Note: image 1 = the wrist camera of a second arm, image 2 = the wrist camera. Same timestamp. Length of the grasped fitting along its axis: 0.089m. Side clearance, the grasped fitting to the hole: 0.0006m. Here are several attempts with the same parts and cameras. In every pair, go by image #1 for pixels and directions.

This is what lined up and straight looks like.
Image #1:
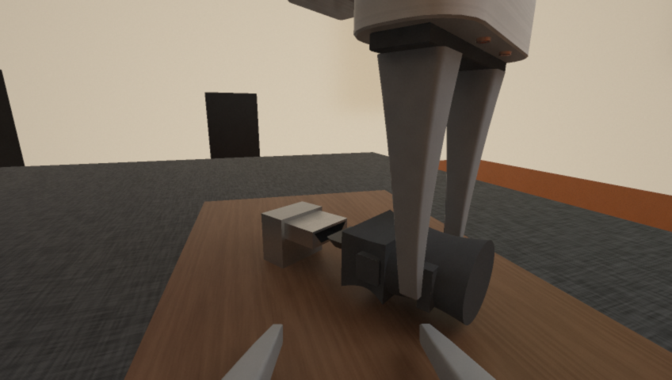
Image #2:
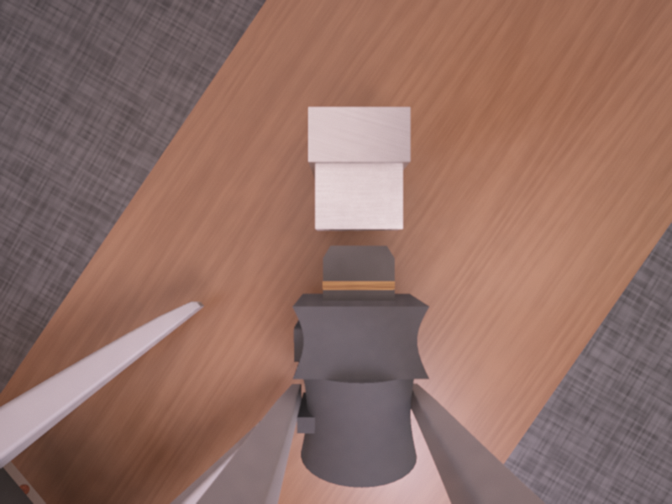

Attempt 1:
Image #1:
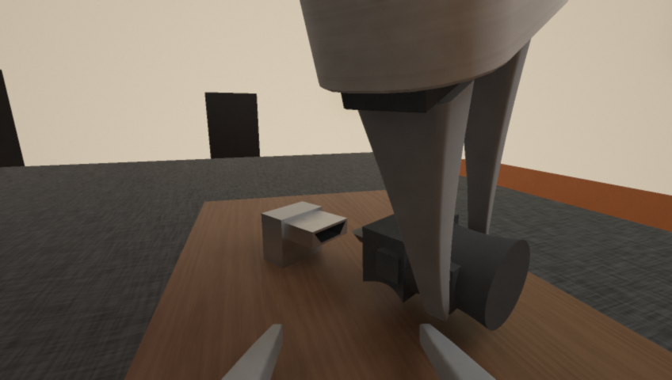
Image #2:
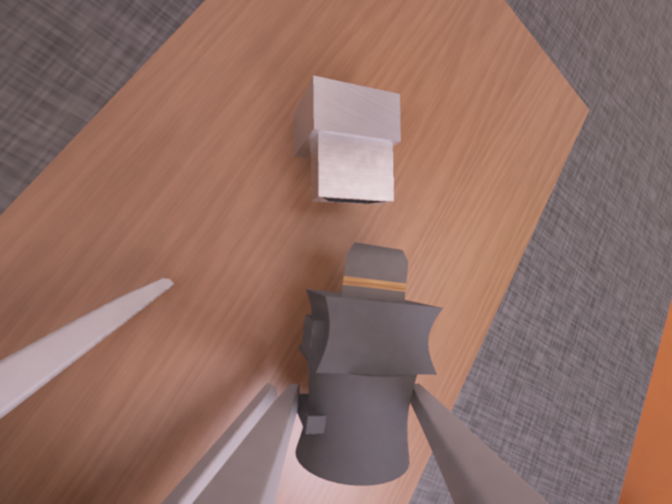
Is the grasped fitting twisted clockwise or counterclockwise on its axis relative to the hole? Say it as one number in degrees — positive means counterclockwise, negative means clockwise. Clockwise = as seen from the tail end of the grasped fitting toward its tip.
3
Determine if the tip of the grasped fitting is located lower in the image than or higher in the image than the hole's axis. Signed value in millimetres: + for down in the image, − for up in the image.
-8.4
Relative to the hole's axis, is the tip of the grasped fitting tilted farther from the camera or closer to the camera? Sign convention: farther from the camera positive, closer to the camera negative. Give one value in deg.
8
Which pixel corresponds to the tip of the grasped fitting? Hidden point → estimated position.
(364, 229)
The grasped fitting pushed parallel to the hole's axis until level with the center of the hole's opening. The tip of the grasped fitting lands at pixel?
(339, 222)
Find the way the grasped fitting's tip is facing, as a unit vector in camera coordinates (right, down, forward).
[-0.67, -0.18, 0.72]

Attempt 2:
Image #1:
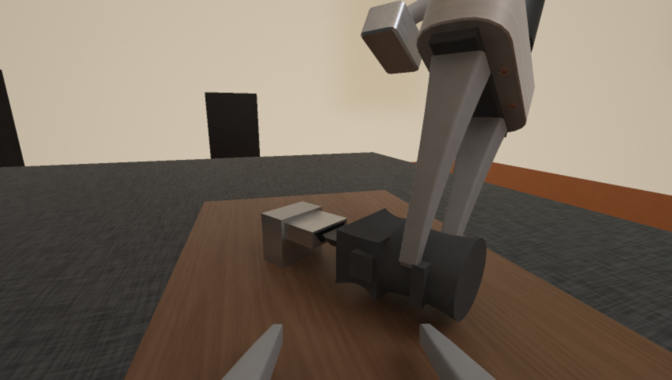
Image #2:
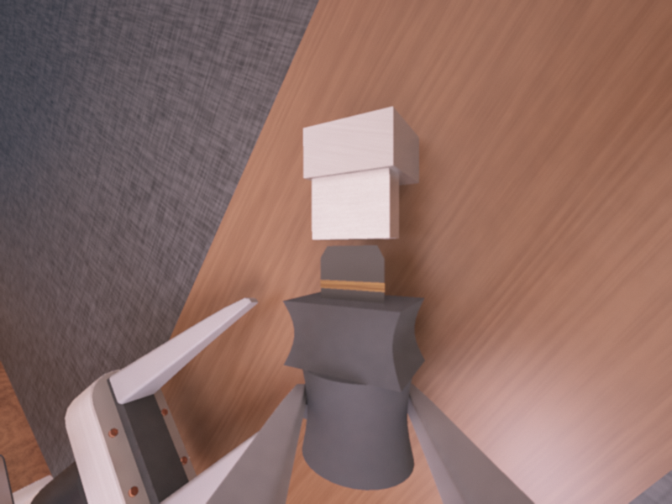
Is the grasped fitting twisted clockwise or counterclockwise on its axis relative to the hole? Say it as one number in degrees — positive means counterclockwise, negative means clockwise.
0
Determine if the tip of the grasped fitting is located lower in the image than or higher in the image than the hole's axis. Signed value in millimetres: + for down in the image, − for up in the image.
-0.2
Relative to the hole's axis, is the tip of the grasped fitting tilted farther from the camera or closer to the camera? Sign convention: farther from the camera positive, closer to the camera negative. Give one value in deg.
0
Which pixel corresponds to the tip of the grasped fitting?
(334, 233)
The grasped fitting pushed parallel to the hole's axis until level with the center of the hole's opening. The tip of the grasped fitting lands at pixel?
(330, 232)
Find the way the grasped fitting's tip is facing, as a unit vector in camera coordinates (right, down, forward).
[-0.77, -0.16, 0.62]

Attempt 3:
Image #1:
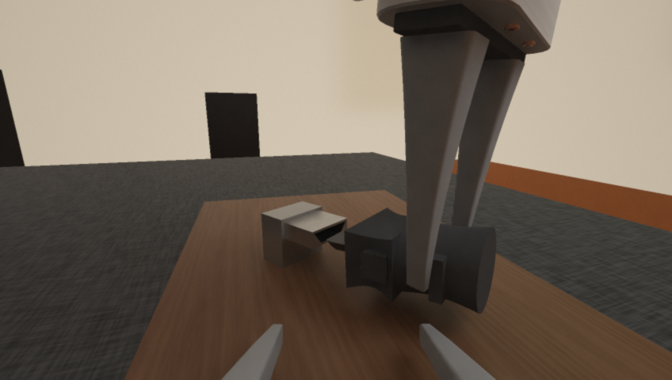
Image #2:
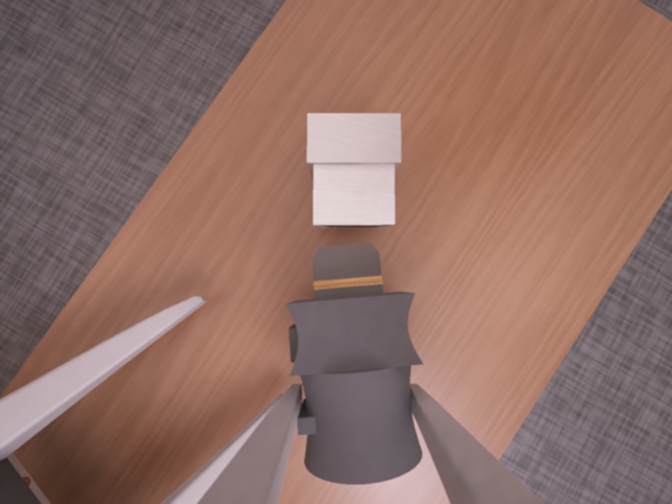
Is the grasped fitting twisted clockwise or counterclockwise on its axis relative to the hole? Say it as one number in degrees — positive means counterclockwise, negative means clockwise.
0
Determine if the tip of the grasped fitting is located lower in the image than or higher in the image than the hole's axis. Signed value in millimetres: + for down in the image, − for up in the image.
1.8
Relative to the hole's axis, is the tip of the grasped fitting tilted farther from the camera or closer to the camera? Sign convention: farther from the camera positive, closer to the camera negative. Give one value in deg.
-2
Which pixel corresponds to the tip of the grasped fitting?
(337, 237)
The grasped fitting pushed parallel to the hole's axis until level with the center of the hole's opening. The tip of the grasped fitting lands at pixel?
(326, 234)
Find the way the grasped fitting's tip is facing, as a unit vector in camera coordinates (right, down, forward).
[-0.82, -0.08, 0.57]
